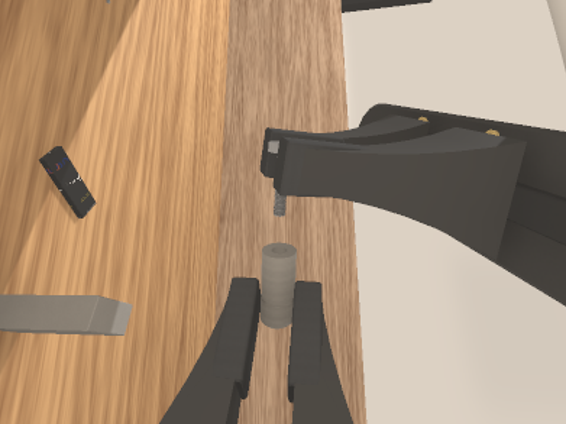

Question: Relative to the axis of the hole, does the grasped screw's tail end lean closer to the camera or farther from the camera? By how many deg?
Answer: Unclear from this view: probably between 6 degrees closer and 23 degrees farther. A closer look or another angle would help.

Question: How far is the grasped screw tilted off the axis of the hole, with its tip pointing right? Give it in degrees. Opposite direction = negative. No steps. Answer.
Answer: -2
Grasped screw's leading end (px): (279, 214)
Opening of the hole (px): (279, 250)
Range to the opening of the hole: 11.3 cm
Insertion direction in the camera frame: [-0.04, 0.99, 0.12]
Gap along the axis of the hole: 11.4 mm
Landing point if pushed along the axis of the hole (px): (278, 248)
